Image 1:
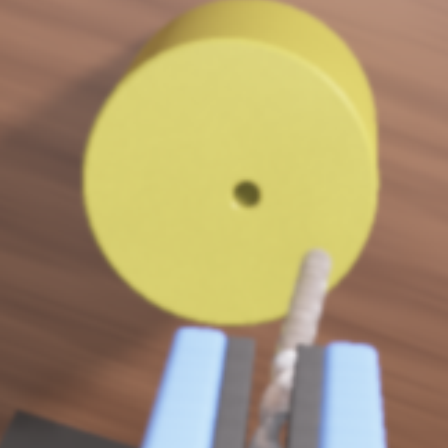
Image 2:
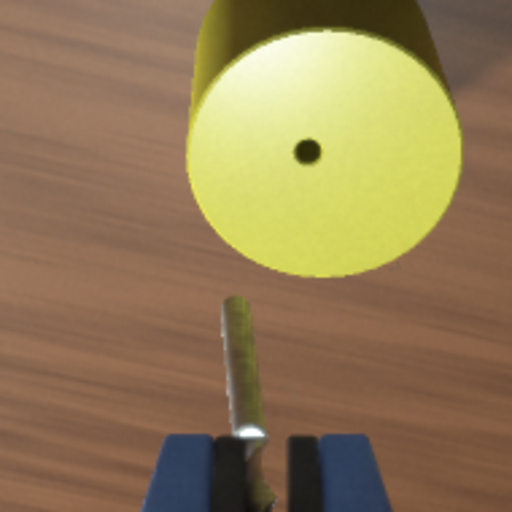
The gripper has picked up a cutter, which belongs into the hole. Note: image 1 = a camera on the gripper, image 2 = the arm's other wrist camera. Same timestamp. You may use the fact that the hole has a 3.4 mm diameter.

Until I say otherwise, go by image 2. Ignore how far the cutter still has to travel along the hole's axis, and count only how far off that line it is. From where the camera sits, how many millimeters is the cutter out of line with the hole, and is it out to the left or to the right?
9.0 mm, to the left

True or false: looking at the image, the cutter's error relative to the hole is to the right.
False

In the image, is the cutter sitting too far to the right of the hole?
No

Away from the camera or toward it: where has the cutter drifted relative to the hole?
Away from it

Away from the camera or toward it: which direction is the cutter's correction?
Toward the camera.

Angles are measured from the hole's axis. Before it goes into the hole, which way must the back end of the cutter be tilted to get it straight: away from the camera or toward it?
The back end must be tilted 7° away from the camera.

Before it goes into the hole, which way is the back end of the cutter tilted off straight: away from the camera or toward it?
The back end is tilted 7° toward the camera.

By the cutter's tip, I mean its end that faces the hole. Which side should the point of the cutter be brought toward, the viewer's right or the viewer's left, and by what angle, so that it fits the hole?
The viewer's right, 4°

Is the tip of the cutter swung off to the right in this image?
No.

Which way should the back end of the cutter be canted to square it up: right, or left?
It should be canted left.
